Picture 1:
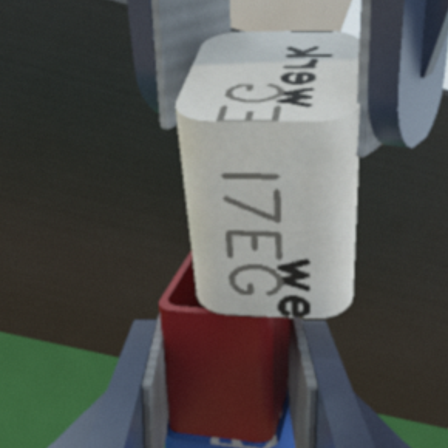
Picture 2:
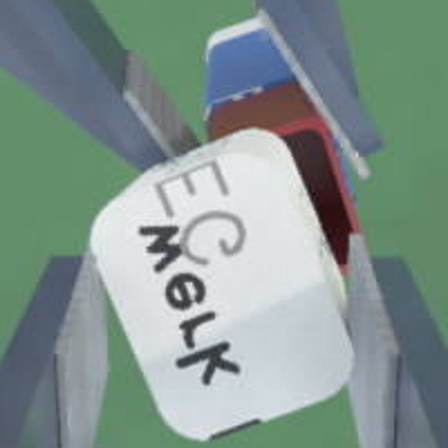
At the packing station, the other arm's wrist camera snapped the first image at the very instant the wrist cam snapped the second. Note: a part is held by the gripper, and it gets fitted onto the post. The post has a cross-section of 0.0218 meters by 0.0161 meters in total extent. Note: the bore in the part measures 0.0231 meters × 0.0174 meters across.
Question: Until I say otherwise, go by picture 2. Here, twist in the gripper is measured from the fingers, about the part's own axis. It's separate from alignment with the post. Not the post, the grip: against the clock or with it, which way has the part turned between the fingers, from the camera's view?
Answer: against

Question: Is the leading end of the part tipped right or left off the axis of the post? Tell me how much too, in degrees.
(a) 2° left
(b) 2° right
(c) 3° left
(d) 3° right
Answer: d

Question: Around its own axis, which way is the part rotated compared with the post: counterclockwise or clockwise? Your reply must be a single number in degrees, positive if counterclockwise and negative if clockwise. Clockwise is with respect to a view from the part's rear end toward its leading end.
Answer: 4

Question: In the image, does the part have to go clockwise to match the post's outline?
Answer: Yes.

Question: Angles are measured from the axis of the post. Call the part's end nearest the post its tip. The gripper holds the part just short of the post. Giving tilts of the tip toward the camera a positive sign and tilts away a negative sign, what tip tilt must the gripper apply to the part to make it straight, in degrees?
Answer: +11°

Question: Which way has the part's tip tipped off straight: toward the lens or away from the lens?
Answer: Away from the lens, by 11°.

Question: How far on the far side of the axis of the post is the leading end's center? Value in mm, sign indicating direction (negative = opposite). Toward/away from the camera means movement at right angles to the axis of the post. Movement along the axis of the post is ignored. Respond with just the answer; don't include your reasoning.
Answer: 3.0

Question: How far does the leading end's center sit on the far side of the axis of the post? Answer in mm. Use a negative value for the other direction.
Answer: 3.0
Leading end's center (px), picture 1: [279, 256]
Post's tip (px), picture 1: [229, 277]
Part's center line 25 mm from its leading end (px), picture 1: [274, 96]
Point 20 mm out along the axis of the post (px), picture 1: [224, 145]
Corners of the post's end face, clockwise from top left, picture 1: [196, 242], [295, 249], [270, 319], [154, 308]
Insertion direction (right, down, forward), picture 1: [0.04, 0.91, 0.42]
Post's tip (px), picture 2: [288, 209]
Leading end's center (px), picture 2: [238, 245]
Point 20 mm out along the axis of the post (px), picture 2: [298, 270]
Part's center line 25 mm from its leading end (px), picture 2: [223, 291]
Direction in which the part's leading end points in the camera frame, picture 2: [0.12, -0.11, 0.99]
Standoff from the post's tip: 3.2 mm
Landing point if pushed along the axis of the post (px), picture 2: [238, 236]
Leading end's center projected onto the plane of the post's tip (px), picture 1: [279, 276]
